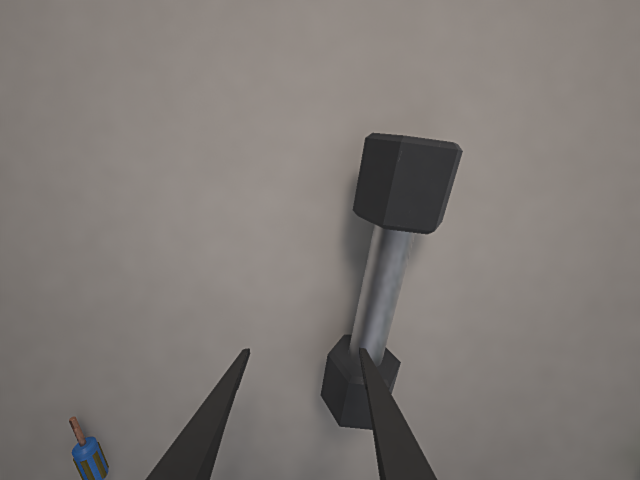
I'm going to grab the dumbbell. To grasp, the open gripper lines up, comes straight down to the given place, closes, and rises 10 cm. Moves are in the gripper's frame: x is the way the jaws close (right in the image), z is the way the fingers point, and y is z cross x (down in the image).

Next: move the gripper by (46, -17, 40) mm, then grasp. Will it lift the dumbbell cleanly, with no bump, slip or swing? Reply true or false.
true

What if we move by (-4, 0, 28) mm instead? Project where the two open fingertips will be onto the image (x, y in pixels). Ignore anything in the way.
(254, 320) and (348, 319)

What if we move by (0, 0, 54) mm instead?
(267, 298) and (350, 298)

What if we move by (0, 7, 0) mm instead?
(251, 360) and (358, 359)

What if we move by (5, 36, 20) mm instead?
(269, 371) and (360, 370)

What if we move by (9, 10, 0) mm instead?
(268, 364) and (374, 363)

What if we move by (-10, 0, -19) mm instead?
(220, 377) and (343, 377)

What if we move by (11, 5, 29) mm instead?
(278, 324) and (370, 324)

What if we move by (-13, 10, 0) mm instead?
(230, 365) and (336, 364)
